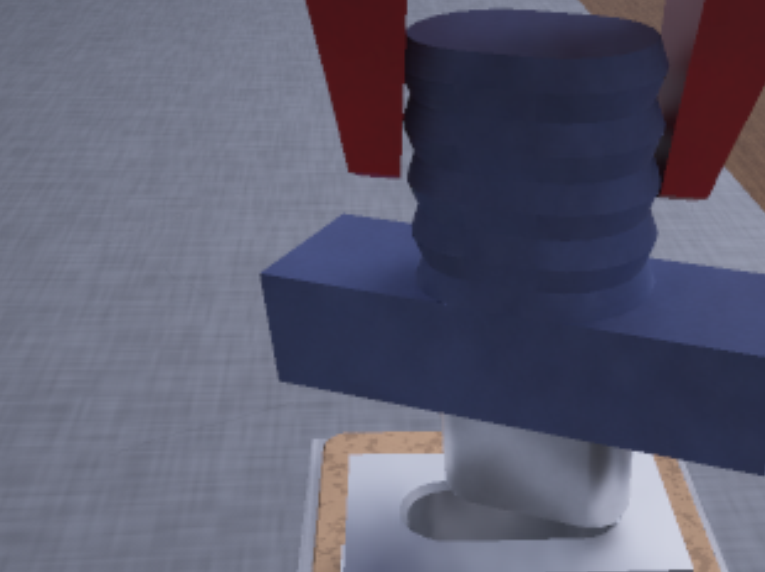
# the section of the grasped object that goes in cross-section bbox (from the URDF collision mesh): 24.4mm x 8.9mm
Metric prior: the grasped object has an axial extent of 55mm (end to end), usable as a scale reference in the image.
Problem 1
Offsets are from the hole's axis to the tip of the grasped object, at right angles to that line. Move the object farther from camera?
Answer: No
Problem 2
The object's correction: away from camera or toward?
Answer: Toward the camera.
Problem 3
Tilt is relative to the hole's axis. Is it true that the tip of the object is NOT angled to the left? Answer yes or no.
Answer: yes
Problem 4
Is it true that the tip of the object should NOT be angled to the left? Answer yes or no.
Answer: no
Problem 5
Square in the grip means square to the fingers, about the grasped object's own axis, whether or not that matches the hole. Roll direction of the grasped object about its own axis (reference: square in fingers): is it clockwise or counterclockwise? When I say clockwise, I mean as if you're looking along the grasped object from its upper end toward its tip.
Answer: Clockwise
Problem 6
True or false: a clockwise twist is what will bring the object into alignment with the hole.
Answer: False
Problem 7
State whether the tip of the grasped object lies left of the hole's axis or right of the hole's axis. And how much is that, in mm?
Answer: Right, 2.9 mm
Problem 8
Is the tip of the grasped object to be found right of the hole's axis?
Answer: Yes
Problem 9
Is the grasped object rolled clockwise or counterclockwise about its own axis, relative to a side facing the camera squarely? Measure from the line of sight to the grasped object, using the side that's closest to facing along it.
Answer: Clockwise
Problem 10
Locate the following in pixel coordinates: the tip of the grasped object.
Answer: (536, 495)
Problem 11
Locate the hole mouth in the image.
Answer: (512, 508)
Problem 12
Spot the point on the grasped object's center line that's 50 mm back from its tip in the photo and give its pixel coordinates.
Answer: (532, 85)
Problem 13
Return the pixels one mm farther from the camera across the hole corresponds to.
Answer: 4.7
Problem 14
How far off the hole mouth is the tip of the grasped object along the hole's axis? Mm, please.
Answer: 0.9 mm
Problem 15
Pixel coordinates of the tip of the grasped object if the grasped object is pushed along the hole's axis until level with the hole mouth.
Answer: (535, 500)
